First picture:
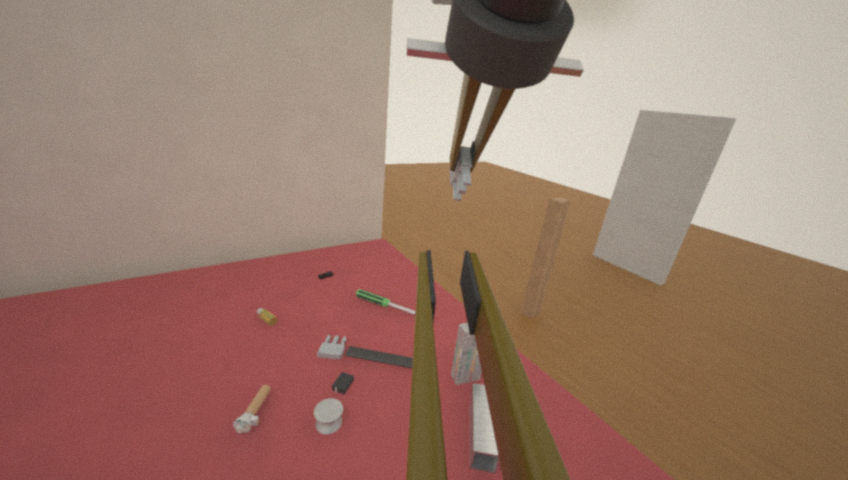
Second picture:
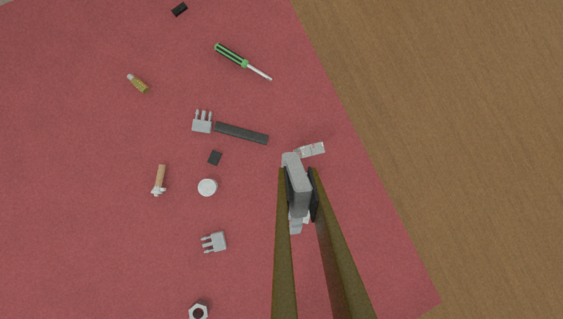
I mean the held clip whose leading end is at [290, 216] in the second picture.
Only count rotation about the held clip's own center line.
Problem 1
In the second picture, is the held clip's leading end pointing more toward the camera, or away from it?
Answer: Away

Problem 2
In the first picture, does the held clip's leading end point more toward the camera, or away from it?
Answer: Toward

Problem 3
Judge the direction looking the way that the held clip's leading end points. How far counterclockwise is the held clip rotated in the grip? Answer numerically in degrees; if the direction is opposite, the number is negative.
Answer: +8.3
